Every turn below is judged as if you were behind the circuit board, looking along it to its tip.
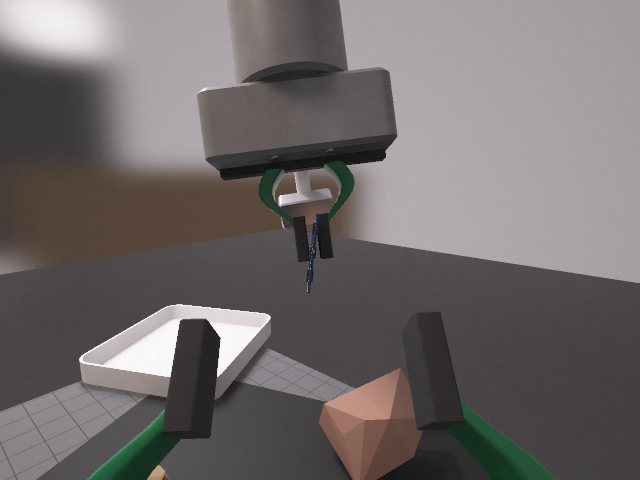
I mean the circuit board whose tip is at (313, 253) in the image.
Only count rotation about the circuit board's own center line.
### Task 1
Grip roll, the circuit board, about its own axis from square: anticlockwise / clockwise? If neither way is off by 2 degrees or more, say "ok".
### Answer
anticlockwise
